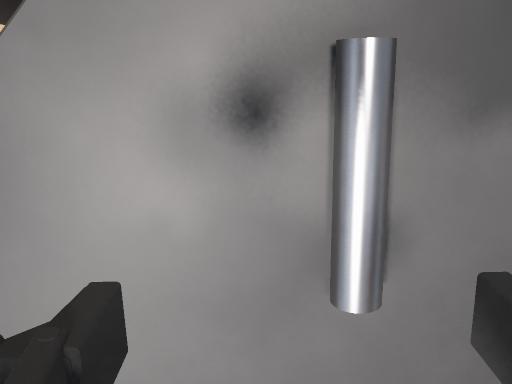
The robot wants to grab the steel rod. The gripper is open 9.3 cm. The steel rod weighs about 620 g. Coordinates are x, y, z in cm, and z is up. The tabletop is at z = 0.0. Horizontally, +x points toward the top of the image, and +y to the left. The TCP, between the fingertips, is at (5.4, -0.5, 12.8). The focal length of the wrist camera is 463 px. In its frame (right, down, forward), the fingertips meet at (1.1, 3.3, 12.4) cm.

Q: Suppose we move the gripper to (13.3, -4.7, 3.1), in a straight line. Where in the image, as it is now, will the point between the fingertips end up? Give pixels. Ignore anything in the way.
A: (380, 31)

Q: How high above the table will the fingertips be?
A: 3.1 cm

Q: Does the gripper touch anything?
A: No
